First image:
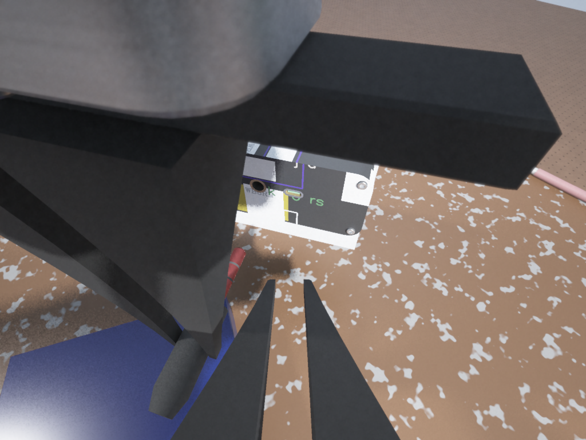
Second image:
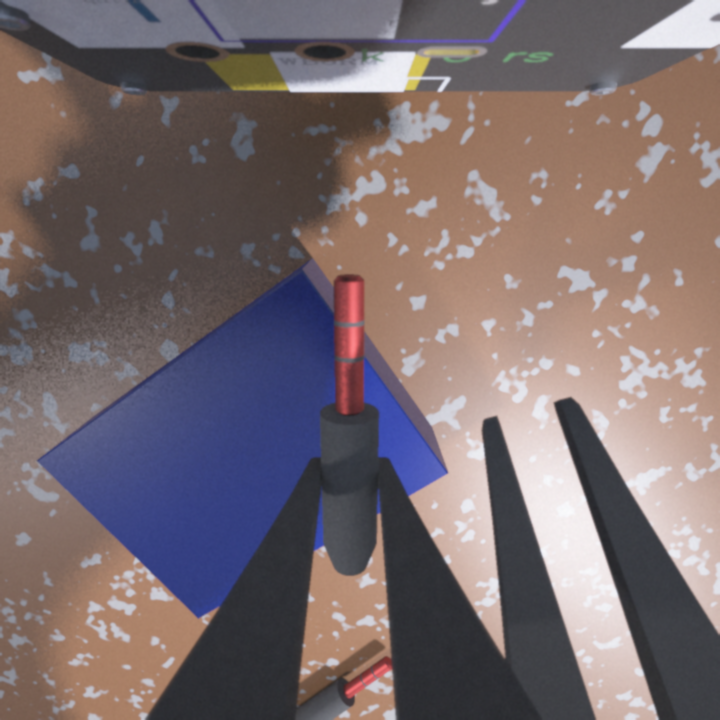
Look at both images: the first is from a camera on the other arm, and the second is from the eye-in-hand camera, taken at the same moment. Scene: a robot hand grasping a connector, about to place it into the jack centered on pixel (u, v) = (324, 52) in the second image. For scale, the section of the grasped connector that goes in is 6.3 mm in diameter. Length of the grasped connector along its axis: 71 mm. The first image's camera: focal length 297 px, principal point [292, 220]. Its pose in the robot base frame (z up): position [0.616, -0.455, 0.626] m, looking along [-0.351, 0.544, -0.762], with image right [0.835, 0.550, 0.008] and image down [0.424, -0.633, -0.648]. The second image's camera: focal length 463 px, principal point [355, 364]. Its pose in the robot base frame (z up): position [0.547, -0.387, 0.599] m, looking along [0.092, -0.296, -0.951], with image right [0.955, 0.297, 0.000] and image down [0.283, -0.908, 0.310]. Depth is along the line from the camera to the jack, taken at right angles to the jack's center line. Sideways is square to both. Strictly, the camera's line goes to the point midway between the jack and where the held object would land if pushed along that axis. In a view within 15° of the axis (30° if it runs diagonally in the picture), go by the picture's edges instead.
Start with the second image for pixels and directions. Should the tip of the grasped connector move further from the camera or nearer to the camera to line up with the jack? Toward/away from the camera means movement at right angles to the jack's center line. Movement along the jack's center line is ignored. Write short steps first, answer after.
The second image: tip at [348, 275], jack at [324, 52]
The first image: tip at [240, 250], jack at [258, 186]
Let g be the gap along the axis, d the offset away from the second image's camera, and s the offset to the right in the second image
s ≈ 3.9 mm
In the second image it looks 37.3 mm out along the axis: 0.96 g + 0.27 d - 0.01 s = 37.3
In the first image it looks 31.8 mm out along the axis: 0.75 g + 0.62 d - 0.25 s = 31.8
Solving: g = 36.4 mm, d = 8.8 mm
So: Nearer
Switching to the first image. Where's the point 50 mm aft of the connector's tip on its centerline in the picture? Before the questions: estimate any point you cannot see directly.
[190, 353]
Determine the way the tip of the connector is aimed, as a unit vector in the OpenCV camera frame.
[0.28, -0.73, 0.62]
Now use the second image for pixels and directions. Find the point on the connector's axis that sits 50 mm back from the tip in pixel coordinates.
[349, 490]
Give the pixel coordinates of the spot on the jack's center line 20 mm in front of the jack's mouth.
[327, 187]
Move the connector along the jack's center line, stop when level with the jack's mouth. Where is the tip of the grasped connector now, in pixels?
[348, 69]
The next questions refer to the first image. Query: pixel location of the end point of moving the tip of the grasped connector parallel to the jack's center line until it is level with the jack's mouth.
[265, 199]
